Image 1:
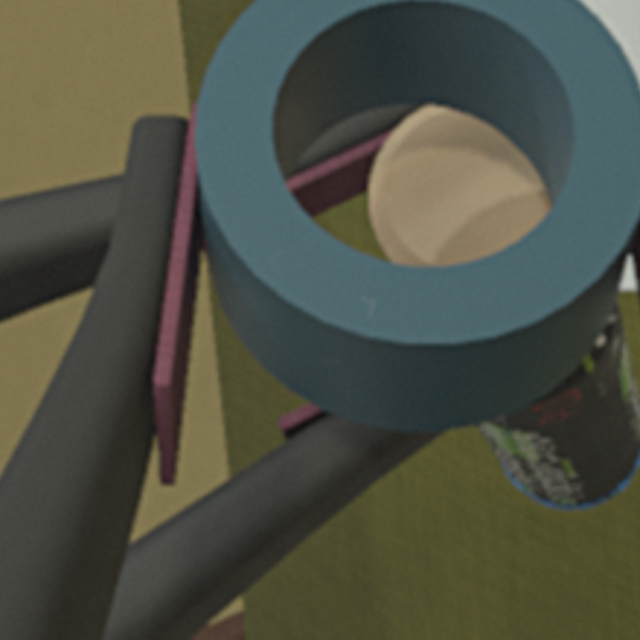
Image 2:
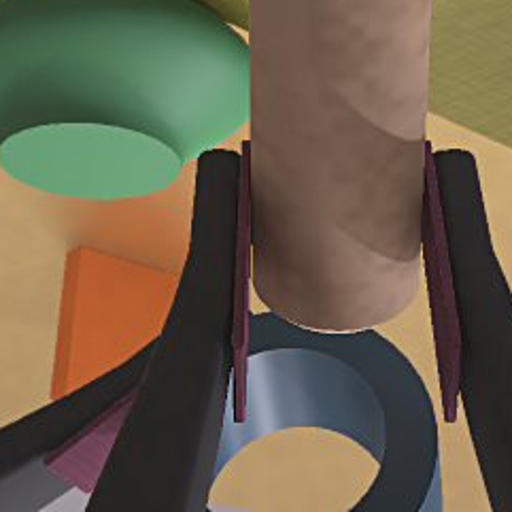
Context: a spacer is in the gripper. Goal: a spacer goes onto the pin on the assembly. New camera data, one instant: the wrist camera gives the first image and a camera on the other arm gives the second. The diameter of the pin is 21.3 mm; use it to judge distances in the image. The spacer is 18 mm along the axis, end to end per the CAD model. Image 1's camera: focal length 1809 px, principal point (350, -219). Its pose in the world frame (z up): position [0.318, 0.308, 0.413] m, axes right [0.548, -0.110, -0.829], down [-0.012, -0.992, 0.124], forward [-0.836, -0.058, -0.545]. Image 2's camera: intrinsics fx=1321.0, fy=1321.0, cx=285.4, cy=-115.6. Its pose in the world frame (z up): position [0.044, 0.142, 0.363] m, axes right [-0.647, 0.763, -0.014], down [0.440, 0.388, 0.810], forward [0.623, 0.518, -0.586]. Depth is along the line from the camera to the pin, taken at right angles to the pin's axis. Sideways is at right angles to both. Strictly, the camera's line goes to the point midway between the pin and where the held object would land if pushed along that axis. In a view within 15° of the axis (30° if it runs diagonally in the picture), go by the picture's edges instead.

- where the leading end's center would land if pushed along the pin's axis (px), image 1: (441, 272)

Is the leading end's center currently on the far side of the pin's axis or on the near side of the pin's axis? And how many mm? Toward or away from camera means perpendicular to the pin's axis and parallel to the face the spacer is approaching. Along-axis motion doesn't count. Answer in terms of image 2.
6.5 mm to the near side

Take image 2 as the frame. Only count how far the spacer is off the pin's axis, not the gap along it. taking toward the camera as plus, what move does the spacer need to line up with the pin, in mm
-6.5 mm
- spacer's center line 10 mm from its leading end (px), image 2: (292, 479)
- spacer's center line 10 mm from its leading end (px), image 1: (419, 173)
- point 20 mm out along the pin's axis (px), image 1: (440, 127)
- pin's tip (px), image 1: (466, 188)

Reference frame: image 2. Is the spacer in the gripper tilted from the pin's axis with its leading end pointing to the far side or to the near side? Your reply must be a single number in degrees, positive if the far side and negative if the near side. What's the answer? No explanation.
-15

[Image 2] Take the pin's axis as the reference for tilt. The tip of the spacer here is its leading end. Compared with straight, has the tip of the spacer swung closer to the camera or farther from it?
closer
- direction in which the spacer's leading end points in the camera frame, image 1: [-0.01, 0.66, 0.76]
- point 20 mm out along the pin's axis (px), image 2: (333, 413)
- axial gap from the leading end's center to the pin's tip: 17.8 mm
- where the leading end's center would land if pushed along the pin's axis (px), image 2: (284, 321)
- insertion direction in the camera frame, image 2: [0.00, -0.94, -0.35]

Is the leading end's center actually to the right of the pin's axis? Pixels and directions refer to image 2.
no

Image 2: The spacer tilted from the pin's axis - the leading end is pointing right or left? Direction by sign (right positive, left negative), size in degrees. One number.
-6

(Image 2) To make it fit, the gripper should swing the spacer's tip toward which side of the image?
Right
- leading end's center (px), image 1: (415, 226)
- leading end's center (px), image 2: (284, 436)
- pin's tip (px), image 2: (335, 288)
